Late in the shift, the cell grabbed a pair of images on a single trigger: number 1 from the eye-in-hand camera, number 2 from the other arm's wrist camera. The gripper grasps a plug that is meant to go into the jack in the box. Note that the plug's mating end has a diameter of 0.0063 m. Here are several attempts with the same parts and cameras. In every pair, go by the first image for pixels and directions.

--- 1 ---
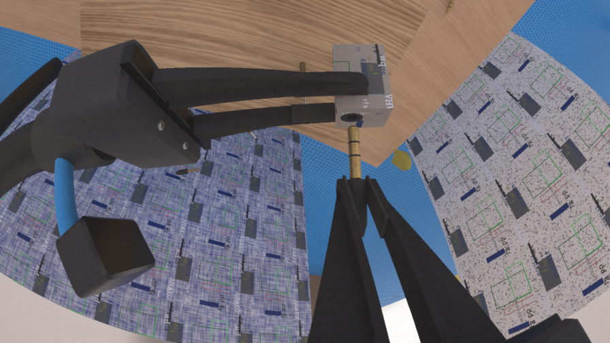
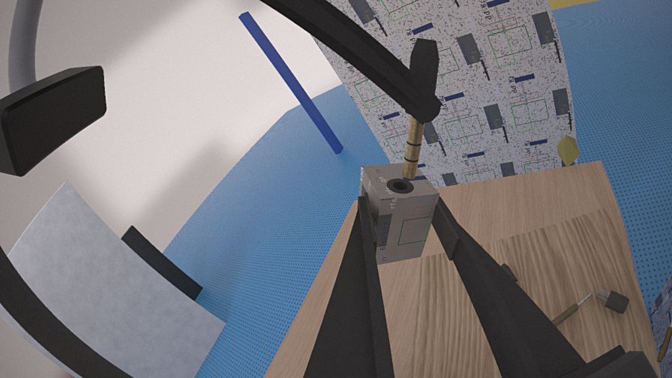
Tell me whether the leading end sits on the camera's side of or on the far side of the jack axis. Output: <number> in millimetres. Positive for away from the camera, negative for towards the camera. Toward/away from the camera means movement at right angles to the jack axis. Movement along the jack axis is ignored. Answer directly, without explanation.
3.7
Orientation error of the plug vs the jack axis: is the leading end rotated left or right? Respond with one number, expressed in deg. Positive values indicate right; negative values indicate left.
0
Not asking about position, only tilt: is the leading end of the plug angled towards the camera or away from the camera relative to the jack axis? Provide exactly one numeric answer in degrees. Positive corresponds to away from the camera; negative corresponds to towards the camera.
0
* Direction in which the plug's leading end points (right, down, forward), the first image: [-0.01, -0.98, 0.17]
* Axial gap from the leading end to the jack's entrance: 4.0 mm

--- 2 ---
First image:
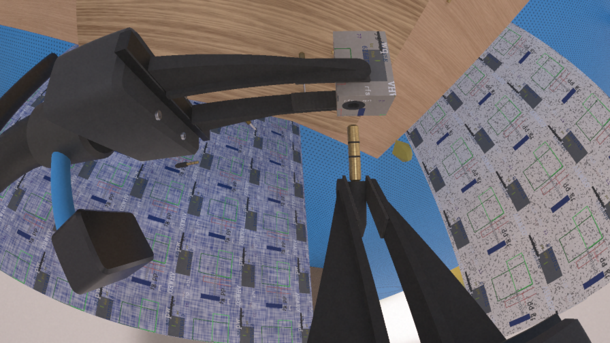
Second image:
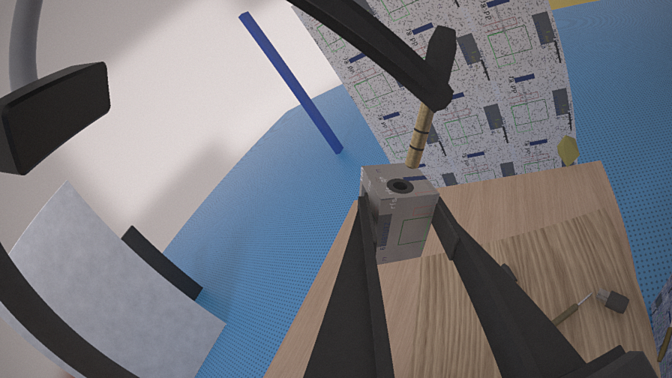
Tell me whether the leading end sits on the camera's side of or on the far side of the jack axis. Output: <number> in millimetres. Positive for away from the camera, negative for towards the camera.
3.1
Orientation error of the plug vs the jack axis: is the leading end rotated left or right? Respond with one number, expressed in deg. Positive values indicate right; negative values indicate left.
0
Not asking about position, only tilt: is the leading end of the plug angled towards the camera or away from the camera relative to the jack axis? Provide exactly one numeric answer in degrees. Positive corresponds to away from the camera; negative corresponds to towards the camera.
-8
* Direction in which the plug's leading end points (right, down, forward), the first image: [-0.04, -1.00, 0.01]
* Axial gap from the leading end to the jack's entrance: 10.2 mm

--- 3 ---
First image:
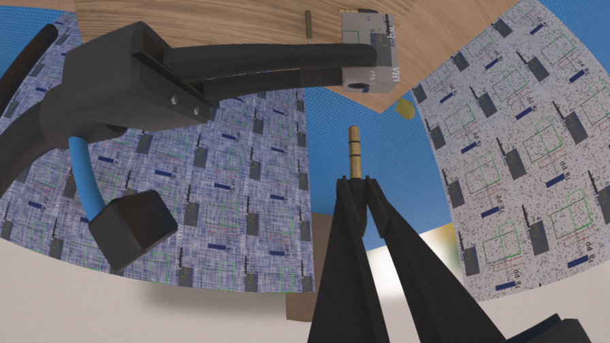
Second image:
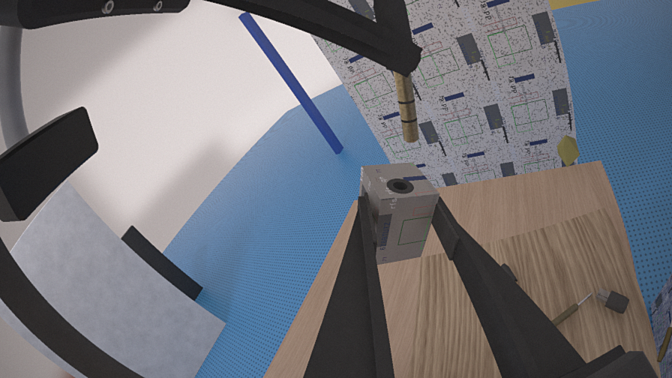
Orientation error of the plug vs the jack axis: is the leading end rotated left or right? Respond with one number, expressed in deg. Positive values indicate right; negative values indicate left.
-3
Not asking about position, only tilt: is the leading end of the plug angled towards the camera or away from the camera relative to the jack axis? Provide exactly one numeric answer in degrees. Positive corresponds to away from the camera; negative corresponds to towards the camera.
14
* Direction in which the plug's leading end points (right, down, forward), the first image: [0.00, -0.98, 0.18]
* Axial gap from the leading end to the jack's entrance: 23.7 mm

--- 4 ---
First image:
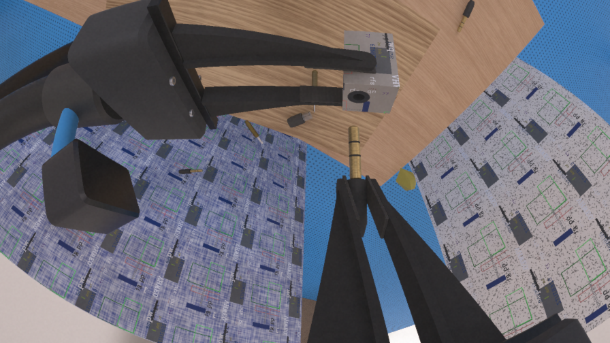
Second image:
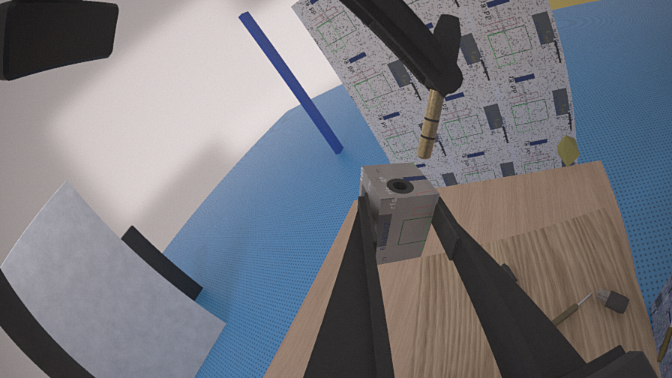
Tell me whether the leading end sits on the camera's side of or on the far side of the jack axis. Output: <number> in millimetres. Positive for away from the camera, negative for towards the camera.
7.3
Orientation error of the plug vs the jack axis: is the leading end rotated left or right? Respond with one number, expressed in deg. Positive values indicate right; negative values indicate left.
-4
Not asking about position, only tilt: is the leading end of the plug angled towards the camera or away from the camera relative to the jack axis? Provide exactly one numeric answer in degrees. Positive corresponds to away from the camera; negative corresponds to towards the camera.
-6
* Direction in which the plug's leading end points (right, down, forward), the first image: [0.00, -0.98, 0.18]
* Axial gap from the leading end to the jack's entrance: 15.1 mm

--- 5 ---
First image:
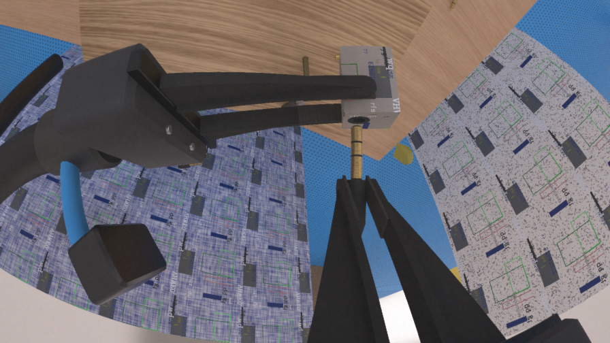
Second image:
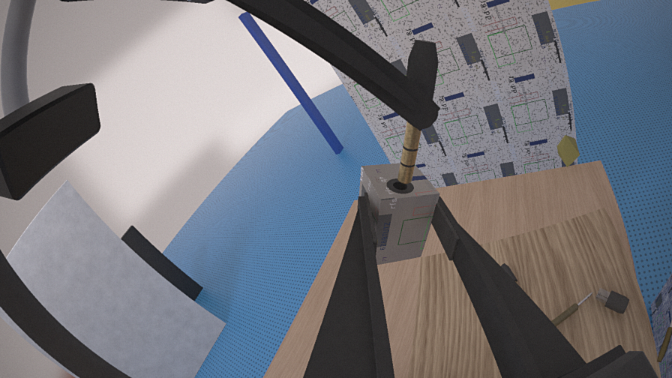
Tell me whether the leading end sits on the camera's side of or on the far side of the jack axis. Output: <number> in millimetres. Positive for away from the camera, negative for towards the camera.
0.7
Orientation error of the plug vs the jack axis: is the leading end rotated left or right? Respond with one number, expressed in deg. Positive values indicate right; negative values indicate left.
2
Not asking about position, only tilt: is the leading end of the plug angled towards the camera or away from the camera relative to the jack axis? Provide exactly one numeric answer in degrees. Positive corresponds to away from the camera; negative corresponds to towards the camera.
1
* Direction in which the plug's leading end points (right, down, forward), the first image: [0.04, -0.99, 0.14]
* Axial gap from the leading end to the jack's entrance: 3.3 mm

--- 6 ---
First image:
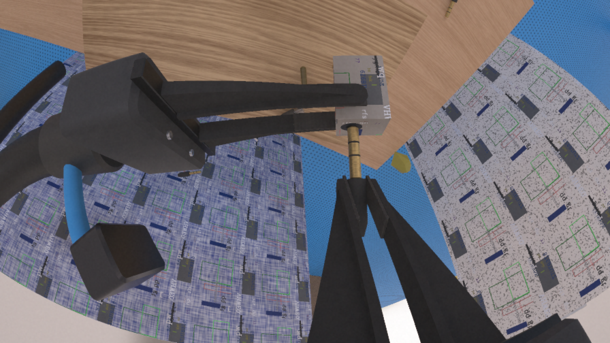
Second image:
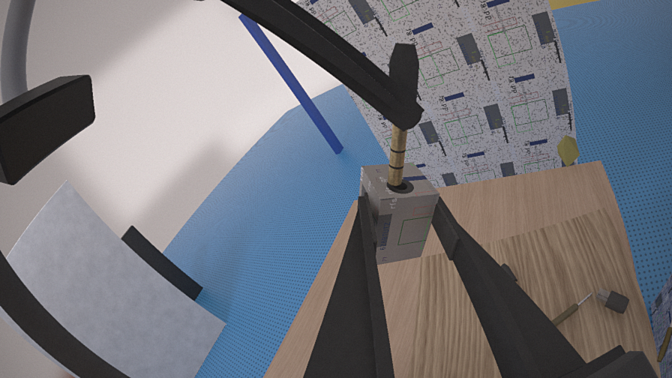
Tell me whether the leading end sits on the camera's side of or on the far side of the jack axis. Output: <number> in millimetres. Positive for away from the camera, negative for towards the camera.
-2.9
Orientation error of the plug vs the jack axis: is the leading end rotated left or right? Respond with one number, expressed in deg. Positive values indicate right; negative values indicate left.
-1
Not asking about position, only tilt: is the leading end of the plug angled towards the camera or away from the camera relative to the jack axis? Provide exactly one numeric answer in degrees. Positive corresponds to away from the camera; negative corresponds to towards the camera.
2
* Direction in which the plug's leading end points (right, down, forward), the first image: [0.00, -0.98, 0.21]
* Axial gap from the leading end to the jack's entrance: 1.3 mm
